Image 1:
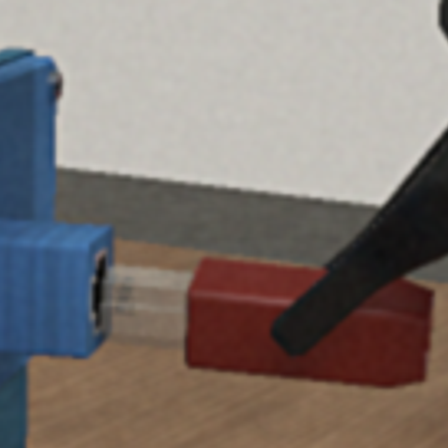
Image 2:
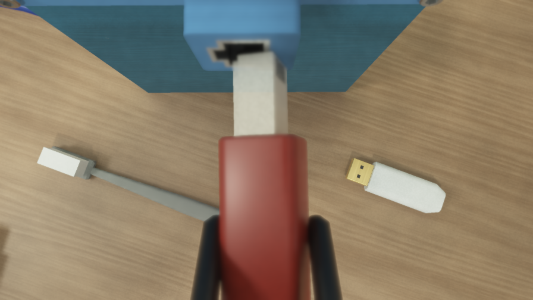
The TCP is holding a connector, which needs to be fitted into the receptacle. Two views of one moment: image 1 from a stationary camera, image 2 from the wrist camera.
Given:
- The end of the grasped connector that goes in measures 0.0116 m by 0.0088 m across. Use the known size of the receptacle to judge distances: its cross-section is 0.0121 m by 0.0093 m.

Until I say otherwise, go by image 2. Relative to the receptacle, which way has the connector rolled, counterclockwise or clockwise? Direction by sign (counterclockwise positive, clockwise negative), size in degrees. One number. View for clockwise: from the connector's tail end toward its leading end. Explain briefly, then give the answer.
Across its leading end, its midline runs from [242, 63] to [285, 59]
Matched to the receptacle, that would run from [241, 62] to [286, 61]
So it's rolled about 15° counterclockwise
=> 15
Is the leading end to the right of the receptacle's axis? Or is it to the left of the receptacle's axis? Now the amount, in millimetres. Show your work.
Leading end at [263, 61], receptacle at [245, 54]
Gap along the axis ≈ 0.4 mm
Pushed straight in, it lands at [263, 59]
Its miss has a component of 18.4 px right
Scale that way ≈ 5.21 px/mm
Offset = 18.4 / 5.21 = 3.5 mm
=> Right, 3.5 mm
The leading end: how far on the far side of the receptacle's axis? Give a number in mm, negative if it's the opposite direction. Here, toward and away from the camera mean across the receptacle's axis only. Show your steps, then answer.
Image 2: leading end at [263, 61], receptacle at [245, 54]
Image 1: leading end at [106, 303], receptacle at [100, 291]
Let g be the gap along the axis, d the offset away from image 2's camera, and s the offset to the right in image 2
s ≈ 3.5 mm
In image 2 it looks 1.2 mm out along the axis: 0.94 g + 0.34 d - 0.01 s = 1.2
In image 1 it looks 1.9 mm across the axis (down is positive): 0.98 d - 0.19 s = 1.9
Solving: g = 0.4 mm, d = 2.6 mm
=> 2.6
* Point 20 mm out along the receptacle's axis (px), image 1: [216, 299]
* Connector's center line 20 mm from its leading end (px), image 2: [265, 163]
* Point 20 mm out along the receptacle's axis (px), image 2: [245, 161]
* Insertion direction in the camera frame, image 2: [0.00, -1.00, 0.07]
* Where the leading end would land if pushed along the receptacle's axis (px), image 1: [104, 303]
